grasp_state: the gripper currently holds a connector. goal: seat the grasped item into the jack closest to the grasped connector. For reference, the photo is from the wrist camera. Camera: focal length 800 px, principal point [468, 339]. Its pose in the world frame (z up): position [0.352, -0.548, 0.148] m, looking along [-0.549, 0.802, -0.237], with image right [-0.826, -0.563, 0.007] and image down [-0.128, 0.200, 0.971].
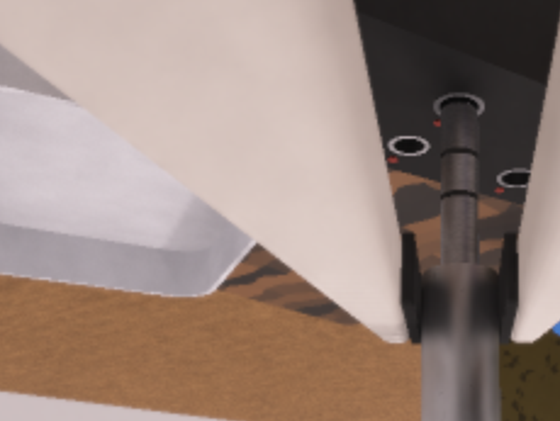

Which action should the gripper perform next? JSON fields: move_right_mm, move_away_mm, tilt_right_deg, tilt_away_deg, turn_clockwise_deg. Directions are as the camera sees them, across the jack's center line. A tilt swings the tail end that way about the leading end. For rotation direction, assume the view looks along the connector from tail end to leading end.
{"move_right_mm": 0.0, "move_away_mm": 0.0, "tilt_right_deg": 0, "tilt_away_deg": 0, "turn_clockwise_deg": 0}
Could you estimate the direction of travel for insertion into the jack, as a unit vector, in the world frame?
[0.00, 0.00, -1.00]
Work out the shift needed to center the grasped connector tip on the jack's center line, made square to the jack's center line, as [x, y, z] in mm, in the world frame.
[0.0, 0.0, 0.0]
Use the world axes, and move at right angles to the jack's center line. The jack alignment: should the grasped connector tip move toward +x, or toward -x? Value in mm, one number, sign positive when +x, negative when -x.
0
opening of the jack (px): [459, 106]
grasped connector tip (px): [459, 107]
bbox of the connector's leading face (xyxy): [446, 100, 472, 114]
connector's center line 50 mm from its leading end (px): [460, 398]
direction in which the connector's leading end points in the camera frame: [-0.01, -0.97, 0.24]
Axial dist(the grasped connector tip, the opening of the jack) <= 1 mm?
yes
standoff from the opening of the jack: 0 mm
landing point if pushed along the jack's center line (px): [459, 106]
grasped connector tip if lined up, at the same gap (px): [459, 107]
